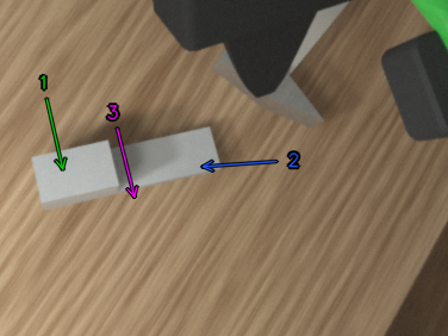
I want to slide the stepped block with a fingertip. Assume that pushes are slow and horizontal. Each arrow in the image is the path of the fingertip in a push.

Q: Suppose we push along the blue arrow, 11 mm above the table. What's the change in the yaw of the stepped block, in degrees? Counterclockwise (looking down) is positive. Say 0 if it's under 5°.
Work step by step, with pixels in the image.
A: The push goes from (276, 161) to (203, 166).
In the image, it goes mostly left.
The center of mass is at (102, 171).
The push's line passes through the center of mass.
Pushing left, through the center of mass, slides it with almost no turn.
Answer: 0
